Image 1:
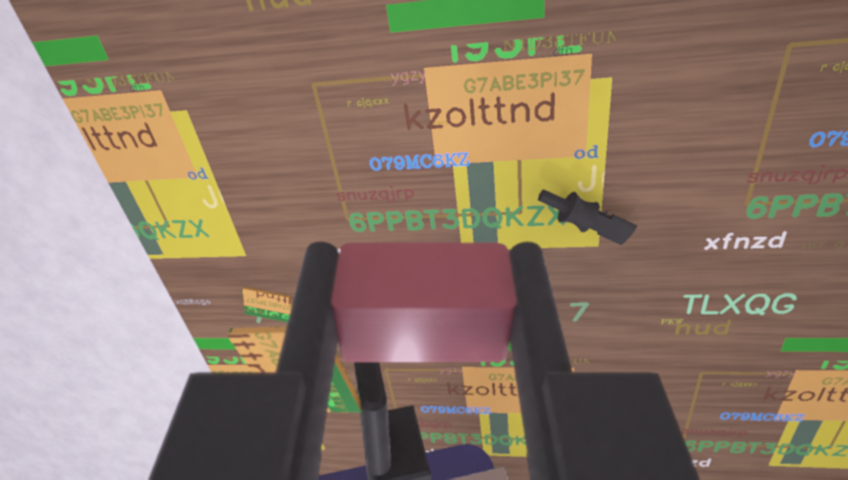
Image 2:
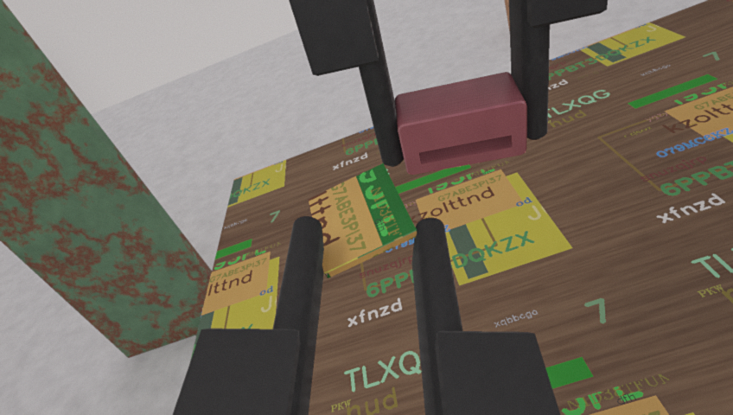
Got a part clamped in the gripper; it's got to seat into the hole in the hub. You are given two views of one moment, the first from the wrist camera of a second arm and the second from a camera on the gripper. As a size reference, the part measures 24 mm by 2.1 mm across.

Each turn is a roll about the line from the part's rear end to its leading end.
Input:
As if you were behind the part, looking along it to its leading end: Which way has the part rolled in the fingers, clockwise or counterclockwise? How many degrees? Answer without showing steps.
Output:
Counterclockwise, 23 degrees

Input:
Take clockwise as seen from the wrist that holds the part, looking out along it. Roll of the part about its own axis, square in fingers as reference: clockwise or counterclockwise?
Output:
Counterclockwise

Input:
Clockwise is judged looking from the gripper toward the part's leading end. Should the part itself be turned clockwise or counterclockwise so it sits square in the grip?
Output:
Clockwise

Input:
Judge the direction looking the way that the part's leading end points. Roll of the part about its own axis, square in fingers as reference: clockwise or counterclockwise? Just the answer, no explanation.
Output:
Counterclockwise
